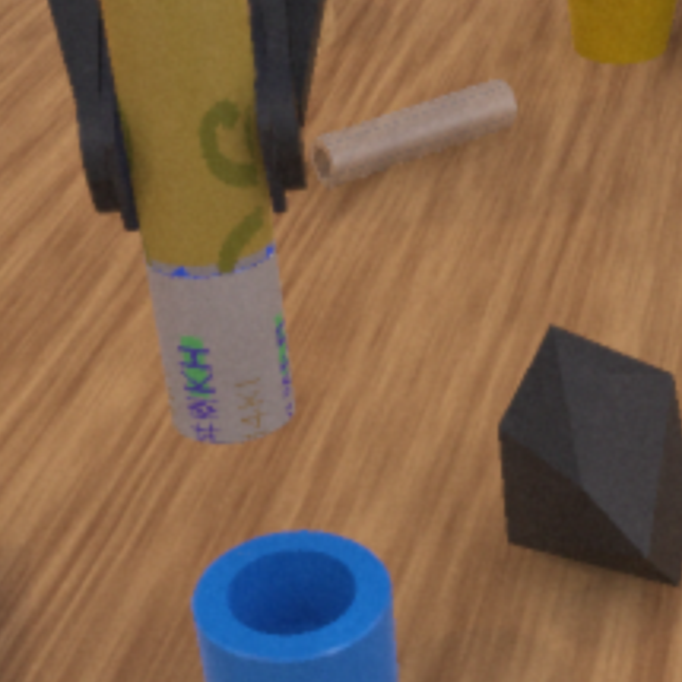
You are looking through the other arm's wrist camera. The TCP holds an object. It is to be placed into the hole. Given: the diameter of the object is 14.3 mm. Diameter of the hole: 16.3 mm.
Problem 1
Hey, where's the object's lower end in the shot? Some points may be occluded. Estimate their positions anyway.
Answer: (234, 415)
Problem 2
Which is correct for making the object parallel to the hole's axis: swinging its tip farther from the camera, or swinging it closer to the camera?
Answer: farther
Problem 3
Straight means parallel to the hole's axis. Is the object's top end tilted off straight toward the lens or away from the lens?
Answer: Away from the lens, 6 degrees.
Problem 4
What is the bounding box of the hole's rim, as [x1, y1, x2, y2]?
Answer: [226, 549, 356, 635]
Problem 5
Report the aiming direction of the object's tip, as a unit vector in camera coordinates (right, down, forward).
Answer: [0.07, 0.82, 0.57]
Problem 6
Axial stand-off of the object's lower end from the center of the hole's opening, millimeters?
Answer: 24 mm
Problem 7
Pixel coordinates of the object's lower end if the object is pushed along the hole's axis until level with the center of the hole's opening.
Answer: (256, 573)
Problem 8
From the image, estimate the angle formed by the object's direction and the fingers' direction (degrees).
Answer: 67°
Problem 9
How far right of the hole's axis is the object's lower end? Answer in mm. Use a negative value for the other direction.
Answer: -4
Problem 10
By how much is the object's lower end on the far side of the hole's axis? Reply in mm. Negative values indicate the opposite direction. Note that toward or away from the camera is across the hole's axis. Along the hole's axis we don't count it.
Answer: 4
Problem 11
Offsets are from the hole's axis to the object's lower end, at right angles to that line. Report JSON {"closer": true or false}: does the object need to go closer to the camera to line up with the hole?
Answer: {"closer": true}
